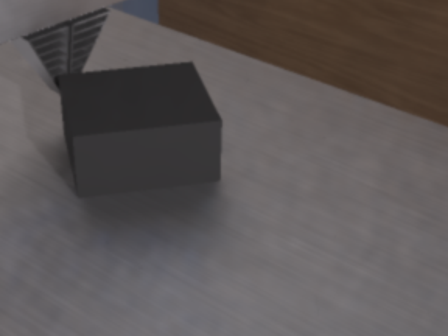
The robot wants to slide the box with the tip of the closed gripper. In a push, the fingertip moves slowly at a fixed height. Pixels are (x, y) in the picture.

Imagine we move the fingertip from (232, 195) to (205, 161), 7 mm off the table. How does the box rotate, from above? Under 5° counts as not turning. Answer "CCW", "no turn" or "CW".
CCW

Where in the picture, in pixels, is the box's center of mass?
(137, 126)

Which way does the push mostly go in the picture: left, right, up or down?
up
